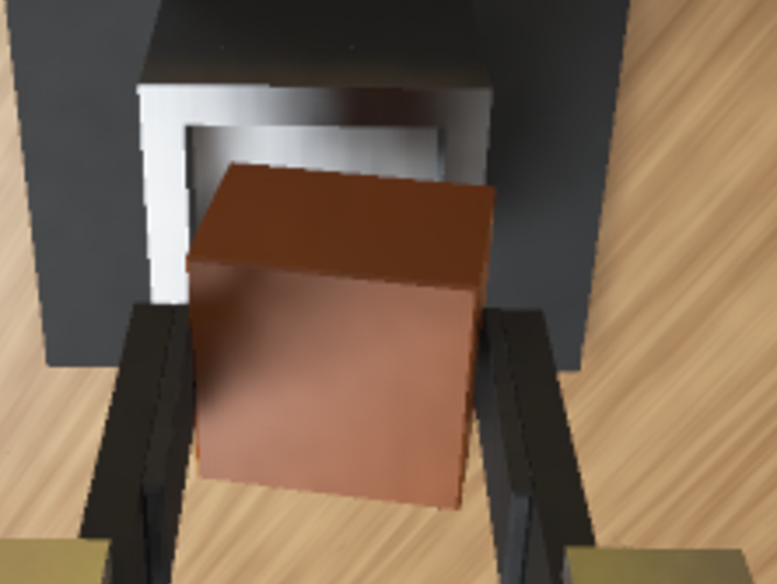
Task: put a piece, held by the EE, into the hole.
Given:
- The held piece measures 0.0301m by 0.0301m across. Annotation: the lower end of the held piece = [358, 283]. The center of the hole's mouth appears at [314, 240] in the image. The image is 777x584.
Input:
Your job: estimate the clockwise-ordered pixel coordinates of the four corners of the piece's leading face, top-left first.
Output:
[234, 163], [492, 188], [473, 395], [241, 368]

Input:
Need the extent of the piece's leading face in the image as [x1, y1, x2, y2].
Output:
[234, 163, 492, 395]

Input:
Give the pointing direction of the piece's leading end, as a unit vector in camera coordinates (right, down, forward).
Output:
[0.17, -0.57, 0.80]

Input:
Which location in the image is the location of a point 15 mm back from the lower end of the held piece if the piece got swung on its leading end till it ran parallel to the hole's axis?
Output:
[361, 355]

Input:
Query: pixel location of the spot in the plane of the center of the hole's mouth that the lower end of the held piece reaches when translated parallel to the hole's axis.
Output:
[356, 220]

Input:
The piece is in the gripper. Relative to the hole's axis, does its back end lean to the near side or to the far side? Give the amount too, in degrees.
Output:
1.9 degrees to the far side

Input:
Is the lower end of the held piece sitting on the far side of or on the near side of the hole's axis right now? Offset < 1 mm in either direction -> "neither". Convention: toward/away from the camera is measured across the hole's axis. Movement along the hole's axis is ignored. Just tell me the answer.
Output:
near side

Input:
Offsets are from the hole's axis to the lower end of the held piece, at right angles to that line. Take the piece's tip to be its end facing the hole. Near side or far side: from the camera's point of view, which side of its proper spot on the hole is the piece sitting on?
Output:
Near side

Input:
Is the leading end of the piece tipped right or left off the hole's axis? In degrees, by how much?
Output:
9.9 degrees right

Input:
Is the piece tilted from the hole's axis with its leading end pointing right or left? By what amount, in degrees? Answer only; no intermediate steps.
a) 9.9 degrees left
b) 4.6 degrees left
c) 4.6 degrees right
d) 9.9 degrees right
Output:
d
